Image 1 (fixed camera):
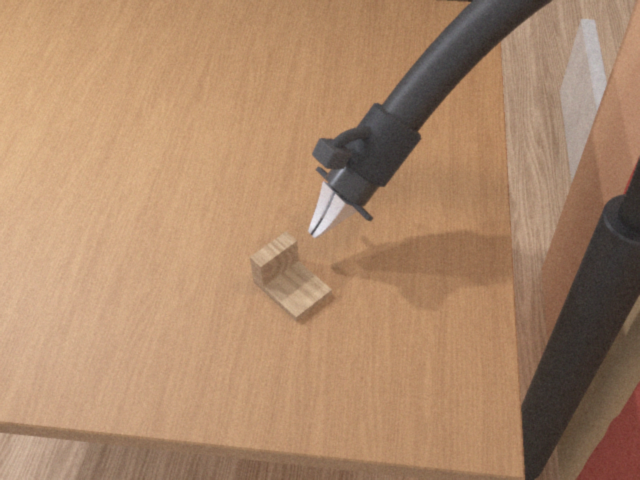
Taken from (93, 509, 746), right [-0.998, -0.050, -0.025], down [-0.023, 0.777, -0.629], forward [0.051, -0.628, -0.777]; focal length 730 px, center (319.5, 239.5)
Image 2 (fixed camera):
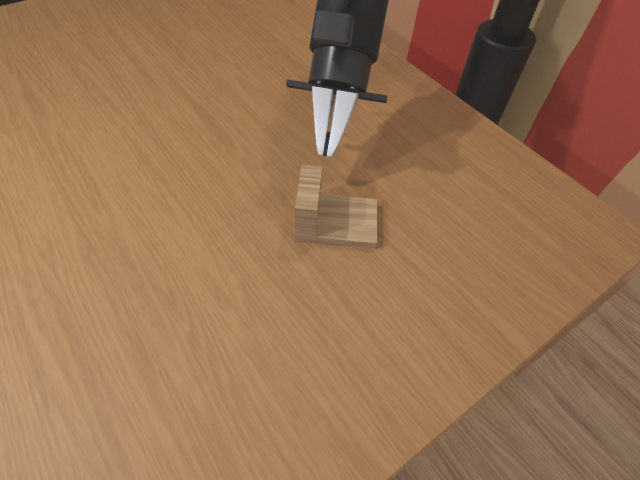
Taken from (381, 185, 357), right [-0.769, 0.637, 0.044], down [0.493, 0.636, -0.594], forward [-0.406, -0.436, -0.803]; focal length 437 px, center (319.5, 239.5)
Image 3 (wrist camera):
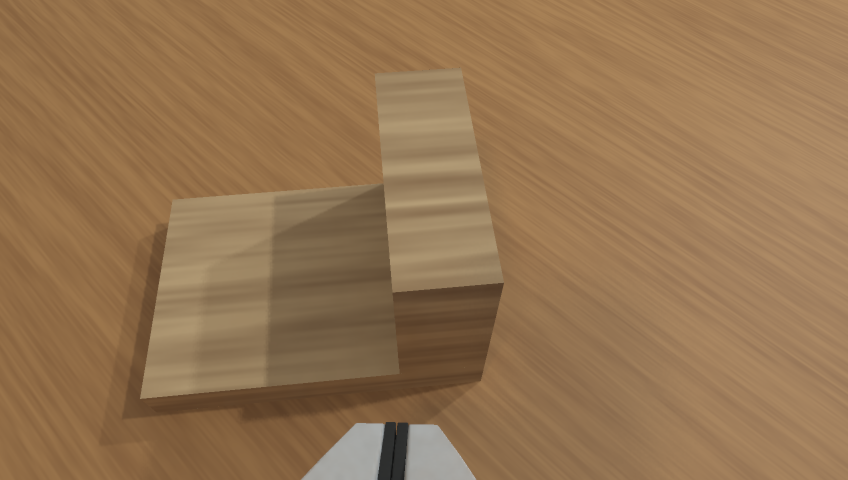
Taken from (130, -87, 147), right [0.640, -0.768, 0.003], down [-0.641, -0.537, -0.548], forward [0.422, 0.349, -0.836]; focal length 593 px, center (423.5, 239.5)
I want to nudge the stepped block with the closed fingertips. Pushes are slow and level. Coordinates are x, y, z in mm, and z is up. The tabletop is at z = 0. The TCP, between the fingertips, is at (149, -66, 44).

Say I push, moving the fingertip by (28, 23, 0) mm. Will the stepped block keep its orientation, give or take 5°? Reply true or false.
false
